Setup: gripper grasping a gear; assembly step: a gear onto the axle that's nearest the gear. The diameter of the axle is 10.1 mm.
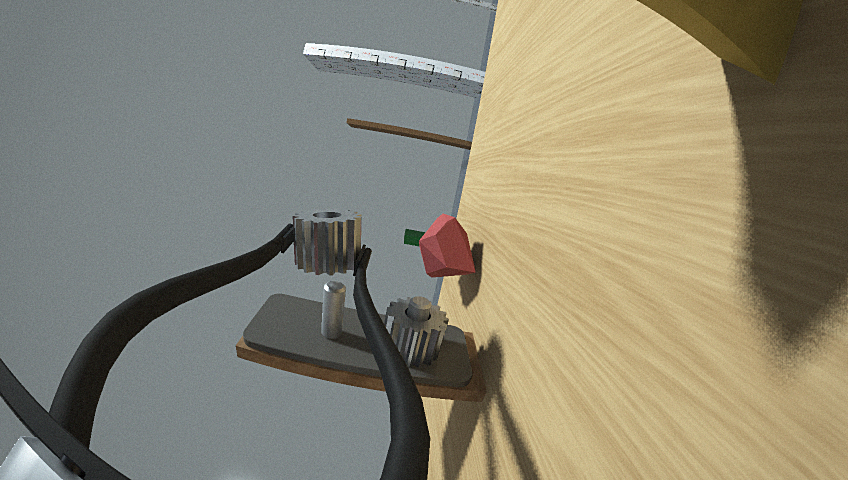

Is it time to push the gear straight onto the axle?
No. Swing the gear's rear end 6° right and 6° toward the camera, pivoting on its leading end. Shift the gear 4.0 mm right. Then slide it straight on.
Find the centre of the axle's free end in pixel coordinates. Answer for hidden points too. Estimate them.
(335, 285)
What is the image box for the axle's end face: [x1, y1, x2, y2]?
[326, 280, 343, 289]
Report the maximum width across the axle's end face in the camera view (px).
17 px
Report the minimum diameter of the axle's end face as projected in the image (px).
9 px
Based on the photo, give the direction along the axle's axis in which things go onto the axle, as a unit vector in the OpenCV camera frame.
[-0.20, 0.92, 0.34]
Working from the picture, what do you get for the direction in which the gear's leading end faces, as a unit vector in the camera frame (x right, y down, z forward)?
[-0.07, 0.96, 0.28]
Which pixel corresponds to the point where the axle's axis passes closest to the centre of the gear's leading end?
(337, 263)
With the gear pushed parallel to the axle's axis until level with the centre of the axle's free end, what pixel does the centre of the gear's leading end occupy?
(326, 284)
